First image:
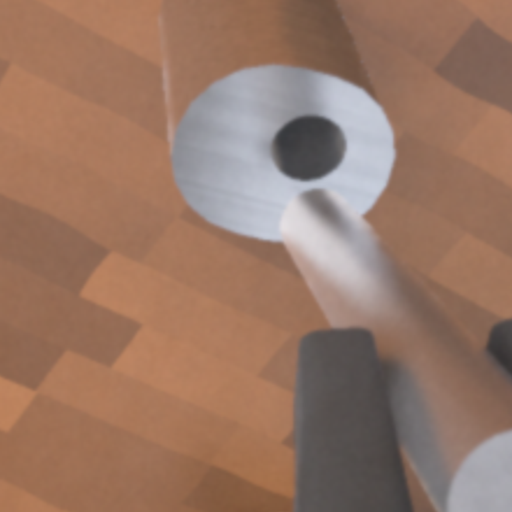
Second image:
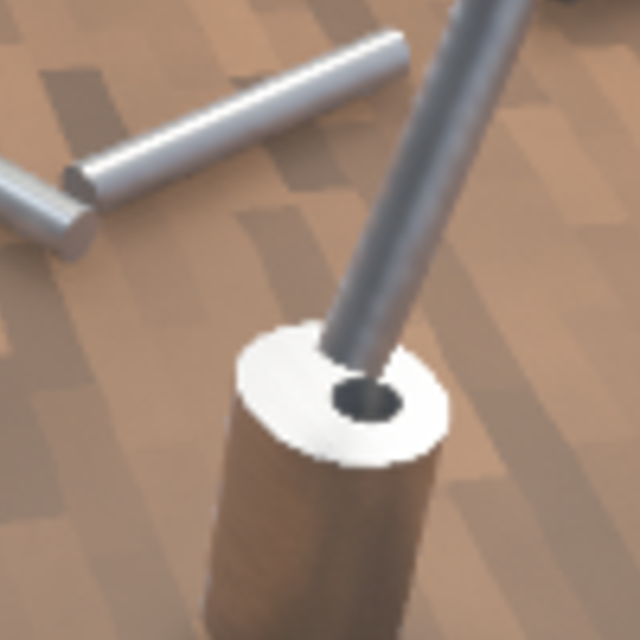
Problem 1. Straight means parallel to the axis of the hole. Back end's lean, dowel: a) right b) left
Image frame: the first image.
a
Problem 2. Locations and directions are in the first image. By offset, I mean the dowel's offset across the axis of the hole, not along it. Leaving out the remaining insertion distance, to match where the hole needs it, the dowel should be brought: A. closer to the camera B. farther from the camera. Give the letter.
A
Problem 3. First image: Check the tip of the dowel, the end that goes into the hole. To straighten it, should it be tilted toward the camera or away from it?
Toward the camera
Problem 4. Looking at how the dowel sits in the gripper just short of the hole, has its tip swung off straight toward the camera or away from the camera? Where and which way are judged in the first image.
Its tip has swung 22° away from the camera.
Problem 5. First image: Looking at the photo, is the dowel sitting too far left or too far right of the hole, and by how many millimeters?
Too far left, 1.4 mm
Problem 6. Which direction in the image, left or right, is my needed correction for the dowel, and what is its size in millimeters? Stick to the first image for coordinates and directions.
Right, 1.4 mm
